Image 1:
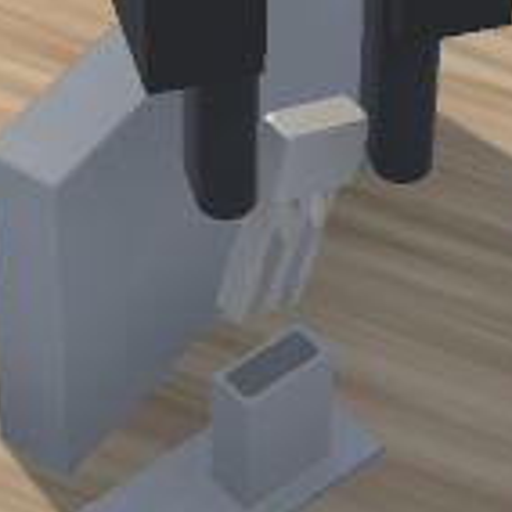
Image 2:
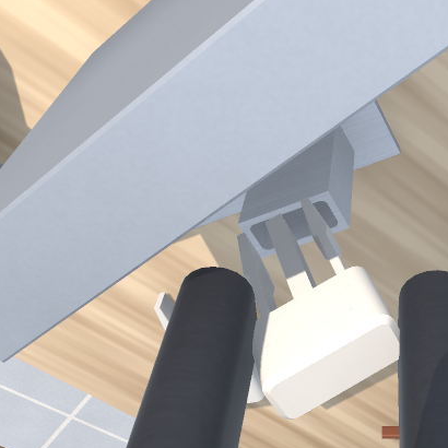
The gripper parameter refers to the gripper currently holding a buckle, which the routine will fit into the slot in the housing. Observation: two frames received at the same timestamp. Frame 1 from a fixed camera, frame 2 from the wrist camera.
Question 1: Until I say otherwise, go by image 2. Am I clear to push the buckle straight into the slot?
Not yet. Swing the buckle's rear end 16° left and 12° away from the camera, pivoting on its tip. Move the buckle 0.0027 m right and 0.0066 m away from the camera. Then slide it straight in.
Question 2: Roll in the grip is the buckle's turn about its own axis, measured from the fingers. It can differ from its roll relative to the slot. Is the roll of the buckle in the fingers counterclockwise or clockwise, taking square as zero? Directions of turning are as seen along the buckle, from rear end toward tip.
counterclockwise
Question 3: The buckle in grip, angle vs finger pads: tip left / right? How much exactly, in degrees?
left, 18°
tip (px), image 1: [256, 304]
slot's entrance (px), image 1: [272, 364]
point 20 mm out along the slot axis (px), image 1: [273, 294]
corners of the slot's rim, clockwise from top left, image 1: [222, 376], [296, 329], [321, 351], [248, 399]
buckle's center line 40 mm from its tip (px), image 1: [314, 133]
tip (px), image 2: [279, 229]
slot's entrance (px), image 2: [293, 225]
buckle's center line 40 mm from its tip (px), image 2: [331, 354]
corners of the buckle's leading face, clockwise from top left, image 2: [236, 236], [307, 196], [322, 221], [252, 260]
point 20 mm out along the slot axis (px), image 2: [283, 289]
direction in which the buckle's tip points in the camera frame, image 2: [-0.31, -0.42, 0.85]
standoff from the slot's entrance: 0.0100 m
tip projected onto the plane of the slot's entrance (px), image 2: [285, 199]
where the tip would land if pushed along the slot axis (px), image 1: [255, 338]
